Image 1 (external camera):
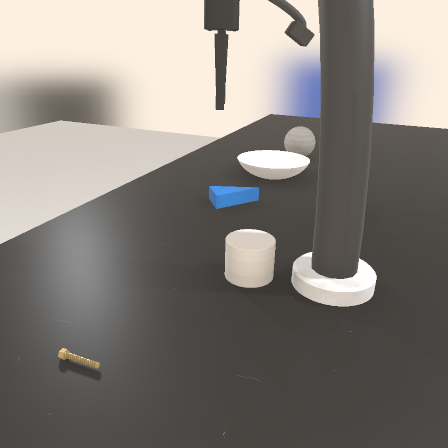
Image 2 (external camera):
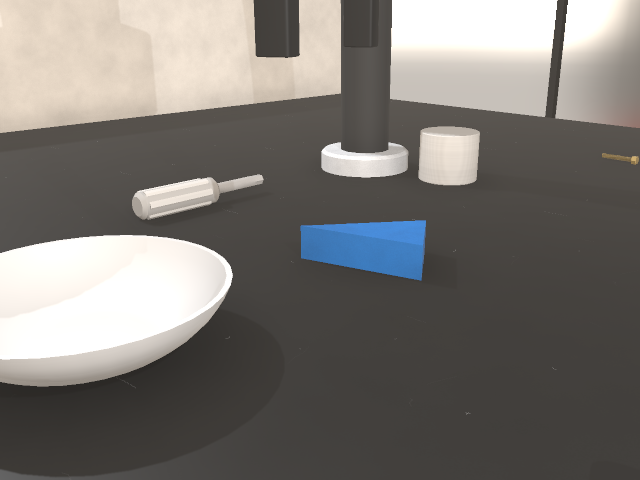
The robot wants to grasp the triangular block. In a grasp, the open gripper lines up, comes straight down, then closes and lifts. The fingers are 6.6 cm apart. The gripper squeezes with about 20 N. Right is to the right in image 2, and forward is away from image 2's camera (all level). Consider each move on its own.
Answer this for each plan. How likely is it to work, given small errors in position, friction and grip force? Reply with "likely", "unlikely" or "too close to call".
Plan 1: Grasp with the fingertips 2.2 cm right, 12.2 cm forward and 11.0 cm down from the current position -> unlikely
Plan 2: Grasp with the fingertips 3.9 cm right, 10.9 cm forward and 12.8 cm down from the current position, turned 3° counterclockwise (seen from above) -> likely
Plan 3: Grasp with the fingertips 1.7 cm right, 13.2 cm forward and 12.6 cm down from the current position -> likely
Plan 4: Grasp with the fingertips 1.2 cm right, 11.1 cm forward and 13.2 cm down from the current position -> likely
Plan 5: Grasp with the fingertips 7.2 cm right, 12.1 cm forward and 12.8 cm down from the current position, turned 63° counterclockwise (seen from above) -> too close to call
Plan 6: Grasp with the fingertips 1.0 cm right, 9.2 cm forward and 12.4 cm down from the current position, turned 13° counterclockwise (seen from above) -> unlikely
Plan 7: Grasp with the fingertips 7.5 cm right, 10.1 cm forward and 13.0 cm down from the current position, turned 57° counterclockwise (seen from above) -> unlikely
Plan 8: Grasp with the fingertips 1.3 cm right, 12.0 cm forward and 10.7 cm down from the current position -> unlikely
